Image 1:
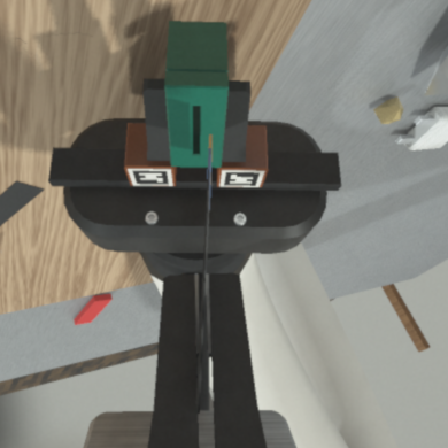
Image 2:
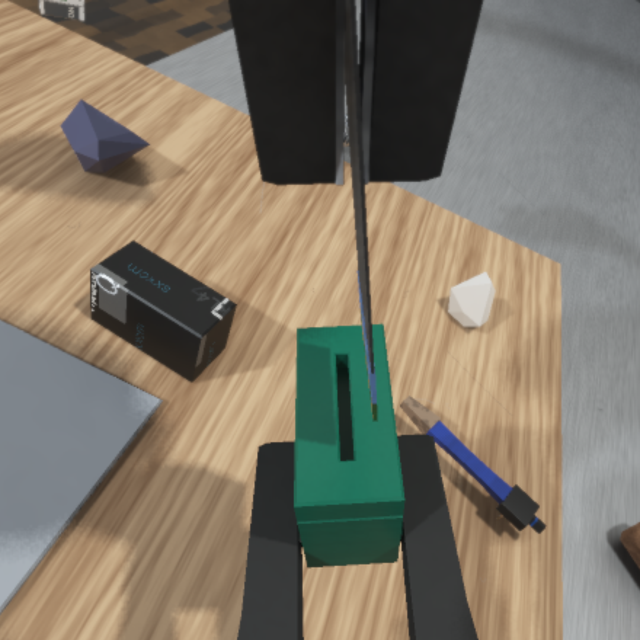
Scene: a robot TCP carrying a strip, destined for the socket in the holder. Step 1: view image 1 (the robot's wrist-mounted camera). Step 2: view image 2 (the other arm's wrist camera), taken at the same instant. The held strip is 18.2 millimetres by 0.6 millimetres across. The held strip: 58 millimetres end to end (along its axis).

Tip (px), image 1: [210, 157]
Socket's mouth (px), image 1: [196, 132]
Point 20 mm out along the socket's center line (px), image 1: [195, 197]
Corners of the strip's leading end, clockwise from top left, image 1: [209, 134], [212, 134], [211, 177], [209, 177]
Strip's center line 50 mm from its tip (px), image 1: [200, 363]
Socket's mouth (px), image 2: [344, 402]
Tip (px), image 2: [368, 366]
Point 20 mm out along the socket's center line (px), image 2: [339, 308]
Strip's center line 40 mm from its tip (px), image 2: [350, 75]
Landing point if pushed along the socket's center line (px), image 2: [368, 400]
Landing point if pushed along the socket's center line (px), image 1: [210, 132]

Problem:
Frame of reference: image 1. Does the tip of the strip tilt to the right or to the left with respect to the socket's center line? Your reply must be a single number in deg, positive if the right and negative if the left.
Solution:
2.4

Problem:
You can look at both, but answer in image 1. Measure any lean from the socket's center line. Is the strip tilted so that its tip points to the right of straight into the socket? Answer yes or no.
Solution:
yes

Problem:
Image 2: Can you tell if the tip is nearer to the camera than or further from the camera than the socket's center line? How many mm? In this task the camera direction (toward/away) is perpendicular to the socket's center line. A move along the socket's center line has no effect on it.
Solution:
Further, 0.2 mm

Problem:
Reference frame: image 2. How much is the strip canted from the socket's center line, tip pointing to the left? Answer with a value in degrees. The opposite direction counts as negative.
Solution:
-2.4
